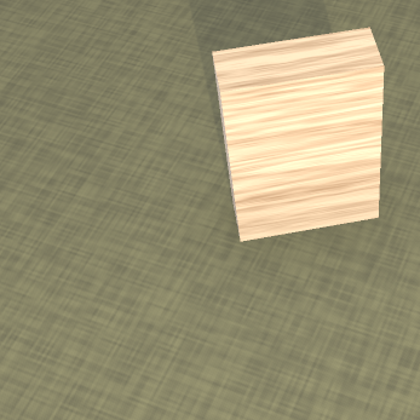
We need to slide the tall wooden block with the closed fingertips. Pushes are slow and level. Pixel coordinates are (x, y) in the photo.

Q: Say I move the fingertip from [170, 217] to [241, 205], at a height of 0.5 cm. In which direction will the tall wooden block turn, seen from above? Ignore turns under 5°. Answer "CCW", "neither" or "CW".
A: neither
